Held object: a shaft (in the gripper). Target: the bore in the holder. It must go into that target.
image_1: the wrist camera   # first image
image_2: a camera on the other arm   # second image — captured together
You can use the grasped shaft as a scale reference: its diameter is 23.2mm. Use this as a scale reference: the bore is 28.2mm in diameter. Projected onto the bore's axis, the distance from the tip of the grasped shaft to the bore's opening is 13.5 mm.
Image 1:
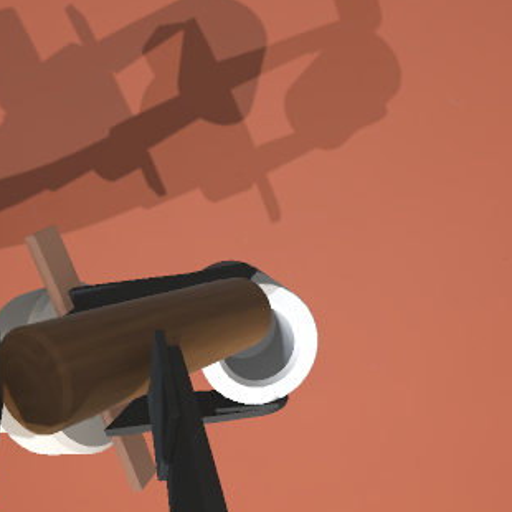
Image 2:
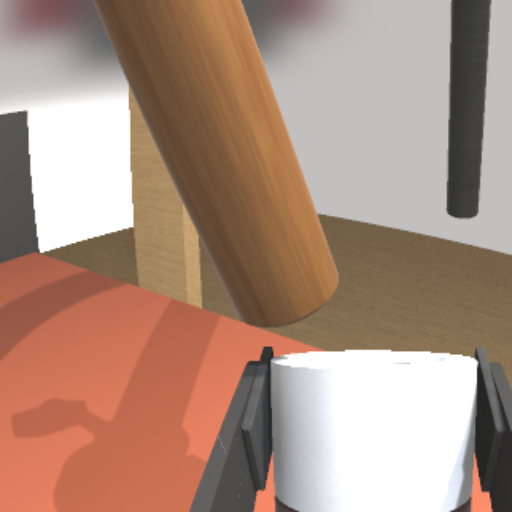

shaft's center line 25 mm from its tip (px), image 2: (246, 195)

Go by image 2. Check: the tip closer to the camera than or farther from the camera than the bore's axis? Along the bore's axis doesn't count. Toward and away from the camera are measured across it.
closer
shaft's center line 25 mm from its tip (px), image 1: (203, 324)

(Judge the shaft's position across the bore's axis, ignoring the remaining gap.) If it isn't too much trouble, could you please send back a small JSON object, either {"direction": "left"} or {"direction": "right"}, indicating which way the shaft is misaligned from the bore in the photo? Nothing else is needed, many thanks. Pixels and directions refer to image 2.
{"direction": "left"}
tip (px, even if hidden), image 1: (241, 312)
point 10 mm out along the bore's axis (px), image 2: (374, 312)
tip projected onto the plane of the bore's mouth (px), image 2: (289, 358)

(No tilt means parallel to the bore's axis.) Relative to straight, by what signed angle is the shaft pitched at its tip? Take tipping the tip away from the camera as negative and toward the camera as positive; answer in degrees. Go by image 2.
-36°
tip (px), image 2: (289, 296)
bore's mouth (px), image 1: (259, 345)
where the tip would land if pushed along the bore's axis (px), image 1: (233, 303)

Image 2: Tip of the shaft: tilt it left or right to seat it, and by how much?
Left by 17°

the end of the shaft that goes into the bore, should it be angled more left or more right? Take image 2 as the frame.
left
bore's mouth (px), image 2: (374, 357)
